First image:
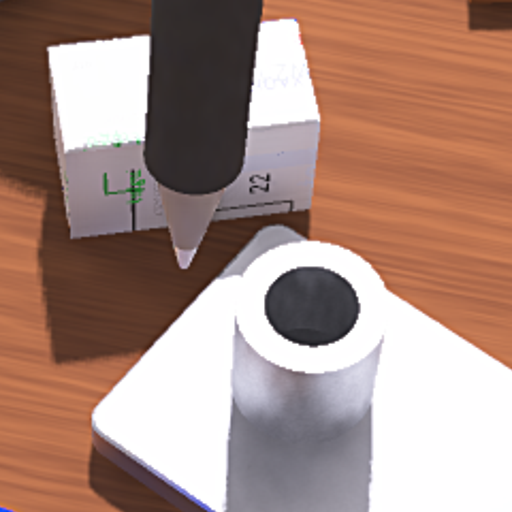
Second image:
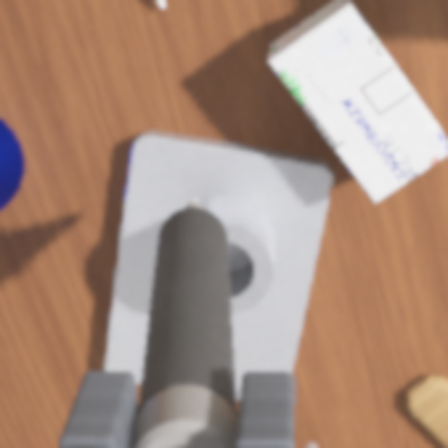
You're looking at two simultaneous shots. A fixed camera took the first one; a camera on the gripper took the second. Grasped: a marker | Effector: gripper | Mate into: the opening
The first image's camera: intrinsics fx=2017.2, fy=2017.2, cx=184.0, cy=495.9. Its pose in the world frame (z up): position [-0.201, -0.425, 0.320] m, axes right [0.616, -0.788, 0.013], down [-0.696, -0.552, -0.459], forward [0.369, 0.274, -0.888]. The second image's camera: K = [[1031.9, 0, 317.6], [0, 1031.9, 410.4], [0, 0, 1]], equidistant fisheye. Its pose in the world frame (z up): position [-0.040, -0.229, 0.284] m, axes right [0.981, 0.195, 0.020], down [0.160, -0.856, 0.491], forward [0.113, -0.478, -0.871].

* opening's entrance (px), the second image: (223, 270)
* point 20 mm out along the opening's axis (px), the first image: (320, 237)
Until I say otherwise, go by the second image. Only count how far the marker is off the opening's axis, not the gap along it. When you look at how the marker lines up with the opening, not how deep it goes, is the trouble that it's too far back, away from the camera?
No
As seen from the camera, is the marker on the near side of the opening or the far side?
near
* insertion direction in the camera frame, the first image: [-0.01, 0.46, 0.89]
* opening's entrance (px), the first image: (311, 306)
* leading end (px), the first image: (184, 265)
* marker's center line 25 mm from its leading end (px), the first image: (192, 166)
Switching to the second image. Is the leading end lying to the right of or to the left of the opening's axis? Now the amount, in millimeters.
left, 11.2 mm
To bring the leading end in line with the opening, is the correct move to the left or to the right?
right
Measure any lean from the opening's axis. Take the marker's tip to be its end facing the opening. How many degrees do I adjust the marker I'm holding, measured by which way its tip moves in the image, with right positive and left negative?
4°
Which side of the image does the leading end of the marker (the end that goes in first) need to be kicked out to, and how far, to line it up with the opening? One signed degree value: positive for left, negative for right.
-4°
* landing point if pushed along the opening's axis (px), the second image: (196, 194)
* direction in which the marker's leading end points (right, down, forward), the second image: [-0.10, -0.50, 0.86]
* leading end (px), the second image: (194, 201)
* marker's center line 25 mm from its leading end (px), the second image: (193, 235)
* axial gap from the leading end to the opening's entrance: 6.1 mm
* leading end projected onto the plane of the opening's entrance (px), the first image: (183, 285)
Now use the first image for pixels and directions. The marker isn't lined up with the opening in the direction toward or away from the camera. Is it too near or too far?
Too far
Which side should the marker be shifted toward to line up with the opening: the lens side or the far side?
the lens side
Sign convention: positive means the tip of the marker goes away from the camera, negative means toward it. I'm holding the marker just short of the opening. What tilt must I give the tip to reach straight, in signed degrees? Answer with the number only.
4
